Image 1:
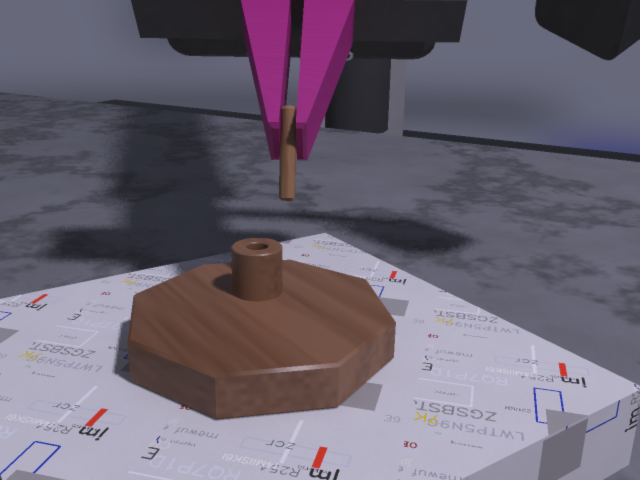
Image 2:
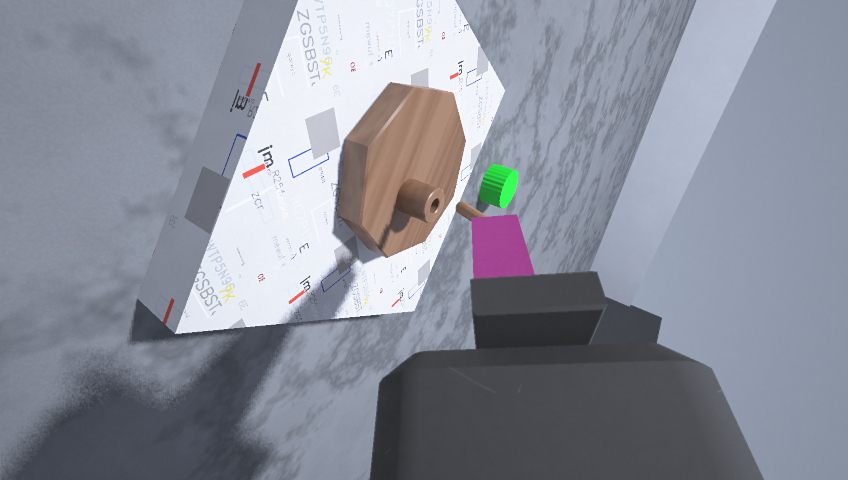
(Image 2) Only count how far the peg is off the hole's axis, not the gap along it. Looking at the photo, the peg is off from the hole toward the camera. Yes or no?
Yes
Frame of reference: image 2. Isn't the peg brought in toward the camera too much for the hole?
Yes
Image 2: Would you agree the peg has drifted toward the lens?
Yes
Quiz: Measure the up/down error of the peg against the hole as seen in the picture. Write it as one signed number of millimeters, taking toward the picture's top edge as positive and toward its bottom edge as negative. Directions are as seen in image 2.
+3.6 mm
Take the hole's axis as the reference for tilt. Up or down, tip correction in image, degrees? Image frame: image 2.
Down 11°
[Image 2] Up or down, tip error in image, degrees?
Up 11°
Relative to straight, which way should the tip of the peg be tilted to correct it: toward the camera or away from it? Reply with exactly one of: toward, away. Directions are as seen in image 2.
toward
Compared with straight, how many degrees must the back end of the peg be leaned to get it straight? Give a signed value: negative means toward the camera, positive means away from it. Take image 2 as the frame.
+9°
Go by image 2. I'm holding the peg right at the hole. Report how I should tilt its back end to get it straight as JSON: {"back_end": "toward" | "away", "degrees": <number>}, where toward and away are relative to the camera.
{"back_end": "away", "degrees": 9}
